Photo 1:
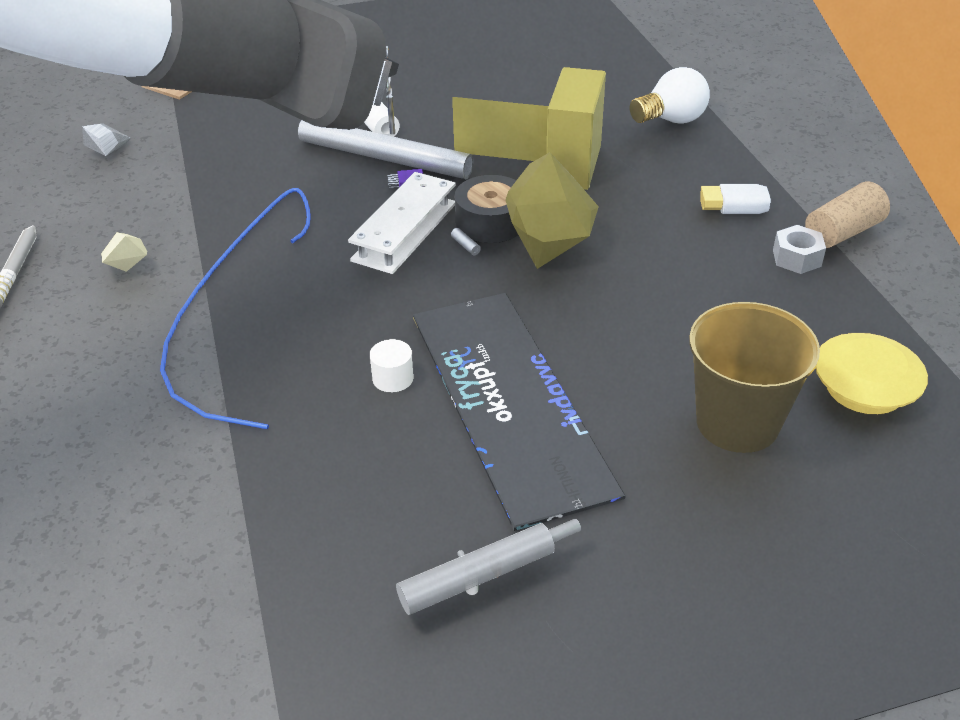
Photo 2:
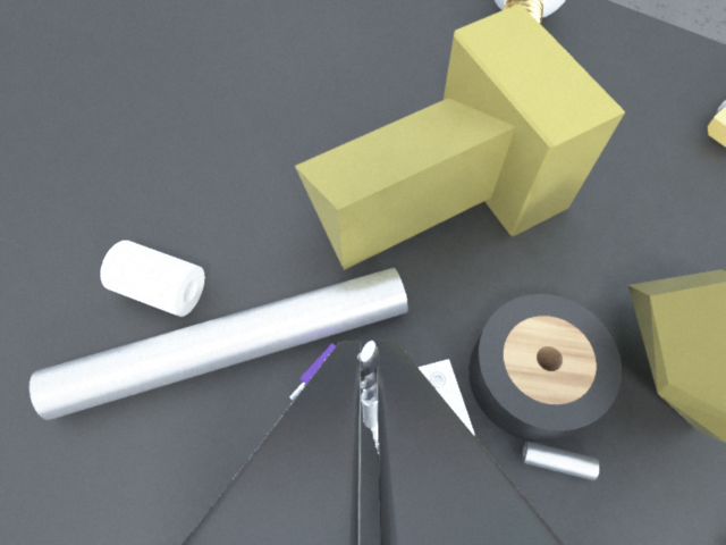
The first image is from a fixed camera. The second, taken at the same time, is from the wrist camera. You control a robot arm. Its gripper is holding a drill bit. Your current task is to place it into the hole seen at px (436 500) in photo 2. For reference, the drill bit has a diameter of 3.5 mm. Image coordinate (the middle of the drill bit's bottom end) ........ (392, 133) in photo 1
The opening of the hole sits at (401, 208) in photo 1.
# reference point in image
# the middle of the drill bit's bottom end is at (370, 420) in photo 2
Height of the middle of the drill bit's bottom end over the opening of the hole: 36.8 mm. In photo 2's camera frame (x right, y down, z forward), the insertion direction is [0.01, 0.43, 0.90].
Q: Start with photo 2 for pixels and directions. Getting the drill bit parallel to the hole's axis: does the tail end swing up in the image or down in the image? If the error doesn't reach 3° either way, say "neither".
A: neither
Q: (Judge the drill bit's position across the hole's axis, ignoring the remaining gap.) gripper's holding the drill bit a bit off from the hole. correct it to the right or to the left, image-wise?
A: to the right
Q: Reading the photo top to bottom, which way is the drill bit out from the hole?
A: Toward the top
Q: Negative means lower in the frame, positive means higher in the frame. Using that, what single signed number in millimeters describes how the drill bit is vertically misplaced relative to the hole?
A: +15 mm
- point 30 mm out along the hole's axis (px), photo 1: (397, 164)
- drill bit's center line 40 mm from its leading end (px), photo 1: (387, 71)
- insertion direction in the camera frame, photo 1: [0.02, 0.74, 0.67]
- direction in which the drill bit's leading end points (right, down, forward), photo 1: [0.02, 0.74, 0.67]
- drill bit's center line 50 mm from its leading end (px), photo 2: (368, 359)
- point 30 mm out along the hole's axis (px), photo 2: (450, 491)
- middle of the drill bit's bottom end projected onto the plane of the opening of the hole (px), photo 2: (370, 445)
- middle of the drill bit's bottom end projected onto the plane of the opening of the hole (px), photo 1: (396, 186)
